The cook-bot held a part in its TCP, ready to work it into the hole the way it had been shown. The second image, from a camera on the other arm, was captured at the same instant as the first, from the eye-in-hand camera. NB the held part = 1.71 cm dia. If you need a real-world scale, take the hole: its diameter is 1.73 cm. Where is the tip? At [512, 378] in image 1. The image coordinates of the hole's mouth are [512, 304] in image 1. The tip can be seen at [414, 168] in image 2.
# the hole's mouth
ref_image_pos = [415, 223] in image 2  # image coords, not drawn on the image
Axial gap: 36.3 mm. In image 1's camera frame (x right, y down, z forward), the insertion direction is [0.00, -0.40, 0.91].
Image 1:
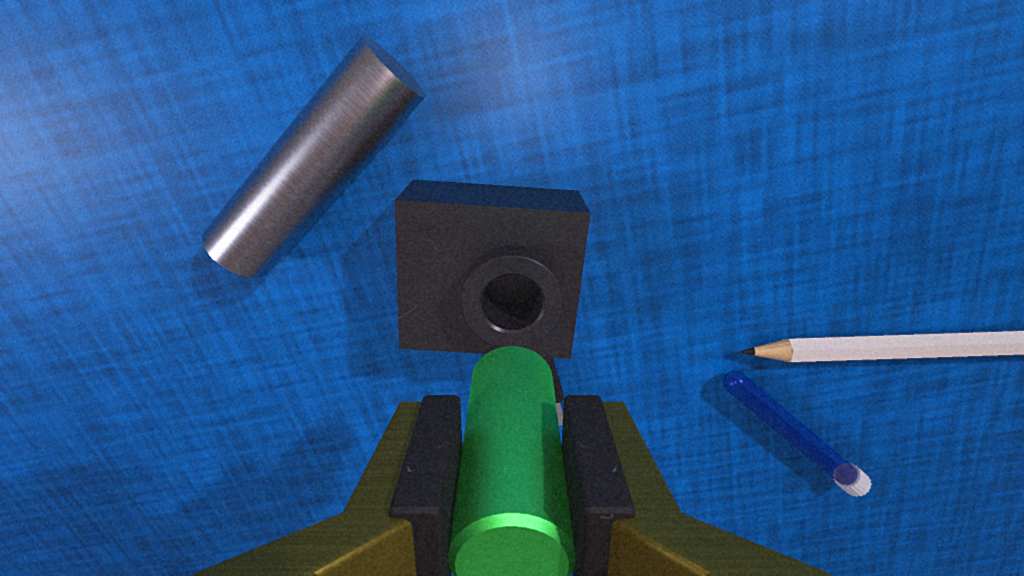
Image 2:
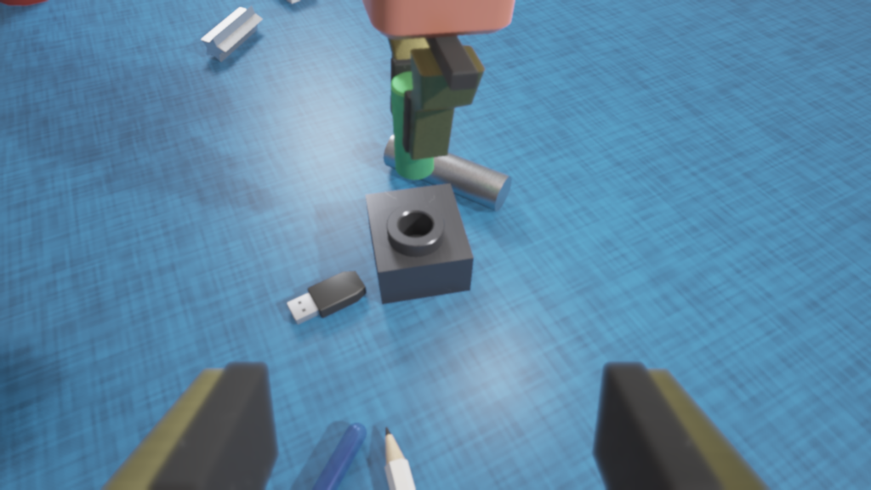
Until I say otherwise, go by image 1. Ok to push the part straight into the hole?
Yes. It's lined up and straight, so slide it straight in.
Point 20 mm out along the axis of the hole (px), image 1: [512, 340]
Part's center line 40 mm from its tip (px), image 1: [511, 544]
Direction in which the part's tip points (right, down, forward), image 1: [0.00, -0.41, 0.91]
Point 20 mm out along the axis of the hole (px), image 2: [414, 194]
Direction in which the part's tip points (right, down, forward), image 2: [-0.01, 0.65, 0.76]
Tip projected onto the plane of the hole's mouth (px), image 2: [415, 223]
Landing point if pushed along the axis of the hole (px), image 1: [512, 304]
